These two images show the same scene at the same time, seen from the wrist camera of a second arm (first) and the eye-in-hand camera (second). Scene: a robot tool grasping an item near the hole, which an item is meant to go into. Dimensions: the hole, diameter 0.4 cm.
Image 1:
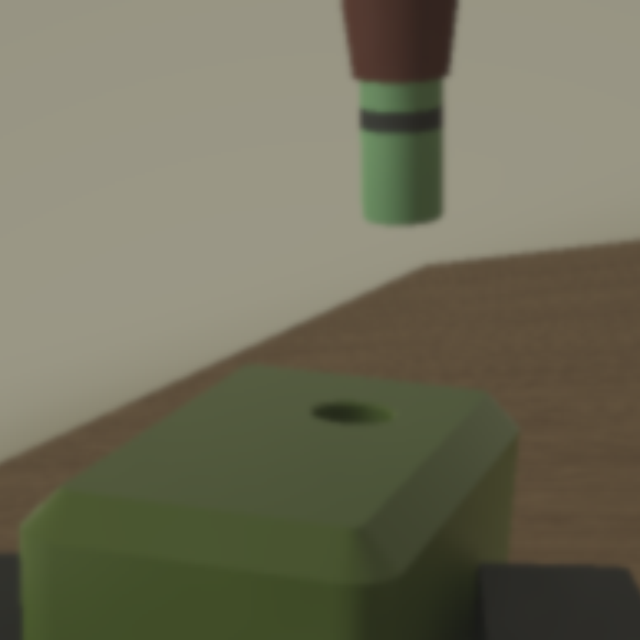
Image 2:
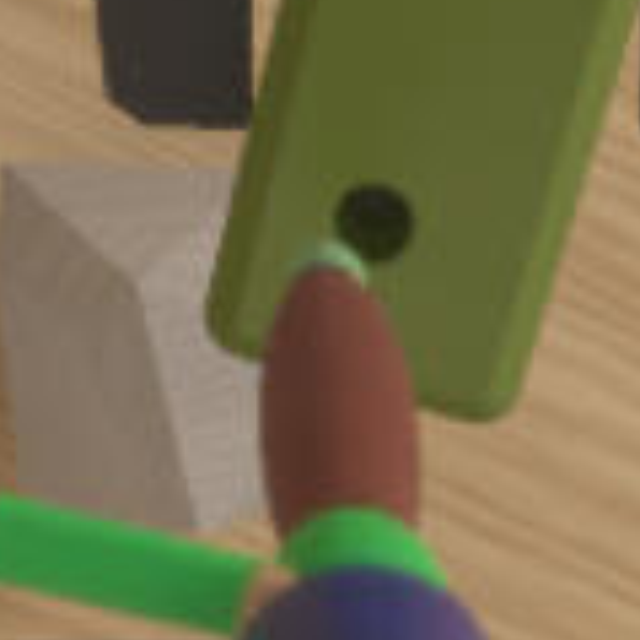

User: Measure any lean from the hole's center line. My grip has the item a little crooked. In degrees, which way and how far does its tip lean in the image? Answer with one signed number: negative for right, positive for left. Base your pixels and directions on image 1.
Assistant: -4.1°
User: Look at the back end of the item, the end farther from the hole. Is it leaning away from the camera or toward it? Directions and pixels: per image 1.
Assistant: Toward it
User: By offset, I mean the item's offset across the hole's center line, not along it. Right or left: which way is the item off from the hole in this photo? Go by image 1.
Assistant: It's off to the right.
